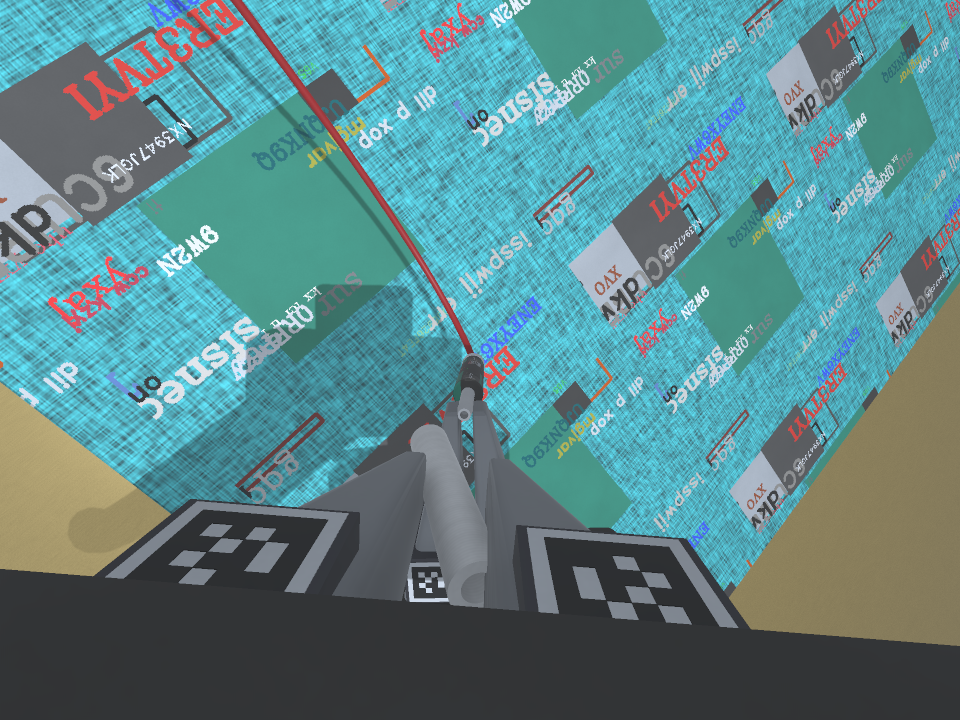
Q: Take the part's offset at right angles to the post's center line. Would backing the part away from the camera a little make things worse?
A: Yes
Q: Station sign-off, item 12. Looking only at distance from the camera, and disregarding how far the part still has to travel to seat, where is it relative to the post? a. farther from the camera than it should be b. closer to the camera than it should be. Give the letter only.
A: a
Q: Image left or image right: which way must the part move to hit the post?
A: Image right
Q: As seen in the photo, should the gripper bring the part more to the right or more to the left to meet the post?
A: It should bring it more to the right.
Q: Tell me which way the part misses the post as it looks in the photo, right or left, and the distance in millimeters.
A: Left, 7.2 millimeters
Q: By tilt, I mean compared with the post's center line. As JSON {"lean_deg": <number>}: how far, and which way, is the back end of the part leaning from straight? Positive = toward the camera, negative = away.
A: {"lean_deg": -3}
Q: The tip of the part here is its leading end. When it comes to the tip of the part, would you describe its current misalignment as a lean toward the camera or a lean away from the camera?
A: Toward
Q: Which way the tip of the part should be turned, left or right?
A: It should be turned to the right.
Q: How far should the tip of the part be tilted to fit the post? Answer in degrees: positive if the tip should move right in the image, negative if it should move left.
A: +16°
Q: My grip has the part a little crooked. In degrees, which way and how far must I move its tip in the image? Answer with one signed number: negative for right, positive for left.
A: -16°
